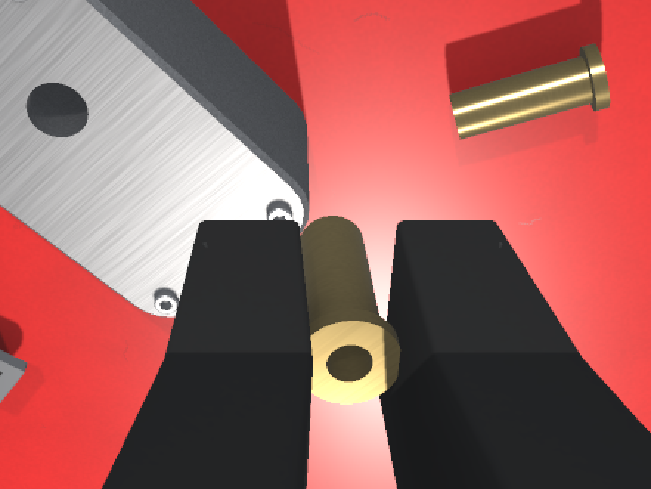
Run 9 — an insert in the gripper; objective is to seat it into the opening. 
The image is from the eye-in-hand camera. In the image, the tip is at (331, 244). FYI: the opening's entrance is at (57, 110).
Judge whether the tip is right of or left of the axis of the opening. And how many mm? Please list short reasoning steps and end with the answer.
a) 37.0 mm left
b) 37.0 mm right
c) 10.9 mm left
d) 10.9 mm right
Tip at (331, 244), opening at (57, 110)
Gap along the axis ≈ 28.9 mm
Pushed straight in, it lands at (324, 118)
Its miss has a component of 265.1 px right
Scale that way ≈ 7.16 px/mm
Offset = 265.1 / 7.16 = 37.0 mm
=> b
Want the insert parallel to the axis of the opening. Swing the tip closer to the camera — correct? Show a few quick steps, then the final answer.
Tip at (331, 244)
20 mm back along its center line: (346, 345)
If it were straight, that would be at (337, 364)
The difference has a component of 18.9 px closer to the camera
At about 7.42 px/mm, that's 18.9 / 7.42 = 2.5 mm
Its tail end leans asin(2.5 / 20) = 7° that way, so its tip points farther from the camera
=> yes
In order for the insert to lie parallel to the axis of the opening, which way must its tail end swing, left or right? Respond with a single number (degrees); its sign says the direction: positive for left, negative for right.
1
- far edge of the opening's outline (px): (55, 137)
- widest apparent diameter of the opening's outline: 64 px
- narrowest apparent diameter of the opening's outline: 53 px
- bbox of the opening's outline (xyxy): [26, 82, 88, 137]
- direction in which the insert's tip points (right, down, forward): [0.00, -0.56, 0.83]
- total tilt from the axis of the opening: 7°
